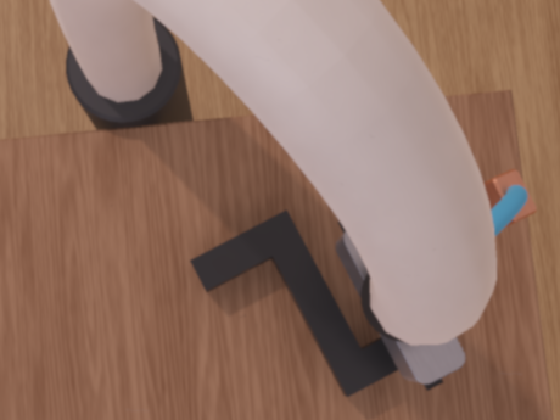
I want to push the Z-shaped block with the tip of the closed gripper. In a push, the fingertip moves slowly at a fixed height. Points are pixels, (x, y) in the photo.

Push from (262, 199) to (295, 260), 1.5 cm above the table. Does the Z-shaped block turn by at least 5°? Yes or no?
No

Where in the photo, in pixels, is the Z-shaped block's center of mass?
(315, 303)
